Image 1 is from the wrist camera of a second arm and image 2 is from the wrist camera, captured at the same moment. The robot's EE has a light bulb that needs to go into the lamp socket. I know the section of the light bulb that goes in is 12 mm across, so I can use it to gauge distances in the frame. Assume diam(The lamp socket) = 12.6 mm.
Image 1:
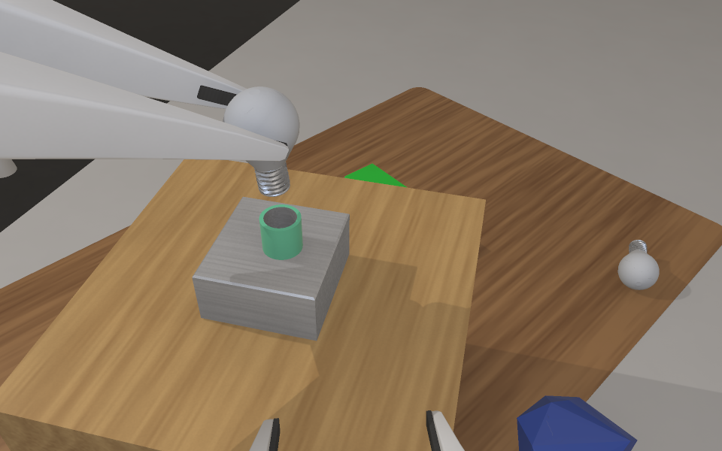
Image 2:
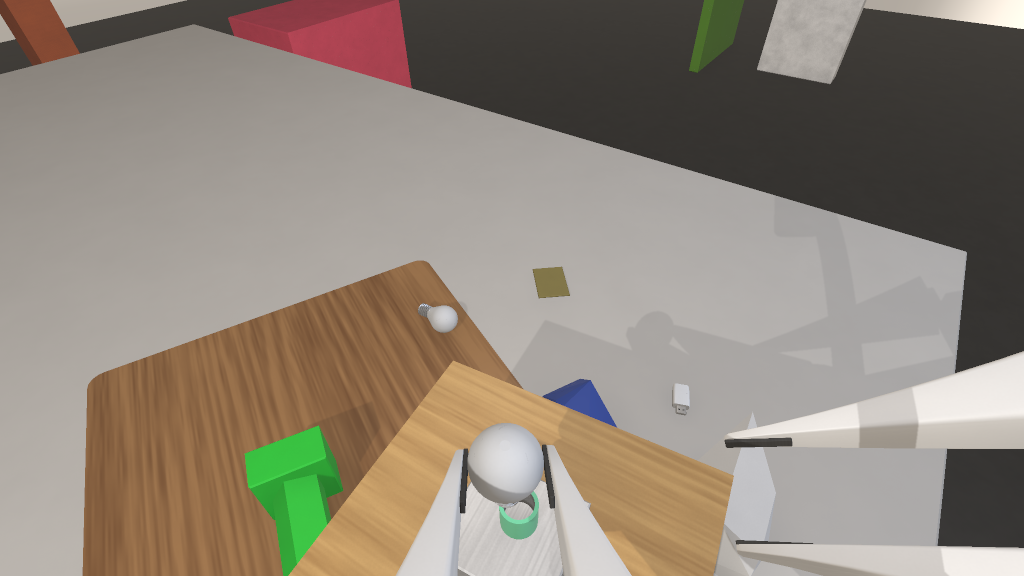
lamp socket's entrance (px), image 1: (280, 217)
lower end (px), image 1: (274, 187)
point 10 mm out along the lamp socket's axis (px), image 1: (278, 196)
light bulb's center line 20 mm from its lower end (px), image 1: (265, 142)
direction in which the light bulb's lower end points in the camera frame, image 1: [0.07, 0.74, 0.66]
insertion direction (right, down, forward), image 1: [-0.02, 0.77, 0.64]
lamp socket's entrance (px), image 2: (518, 503)
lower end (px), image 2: (506, 492)
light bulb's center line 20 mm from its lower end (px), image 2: (506, 471)
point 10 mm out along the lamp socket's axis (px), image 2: (518, 491)
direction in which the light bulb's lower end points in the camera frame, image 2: [0.00, 0.67, 0.74]
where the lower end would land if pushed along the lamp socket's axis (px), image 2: (507, 505)
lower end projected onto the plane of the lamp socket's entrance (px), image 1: (276, 210)
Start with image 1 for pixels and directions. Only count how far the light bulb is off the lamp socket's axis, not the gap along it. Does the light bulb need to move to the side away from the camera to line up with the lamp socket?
No
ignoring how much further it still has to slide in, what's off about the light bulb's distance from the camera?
it's too far
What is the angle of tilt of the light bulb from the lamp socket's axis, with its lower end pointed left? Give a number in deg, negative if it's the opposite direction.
-5
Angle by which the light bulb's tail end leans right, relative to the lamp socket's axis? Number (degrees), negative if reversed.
-5
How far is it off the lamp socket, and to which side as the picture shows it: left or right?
1 mm to the left
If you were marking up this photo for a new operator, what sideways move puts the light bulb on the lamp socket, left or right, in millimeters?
Right, 1 mm
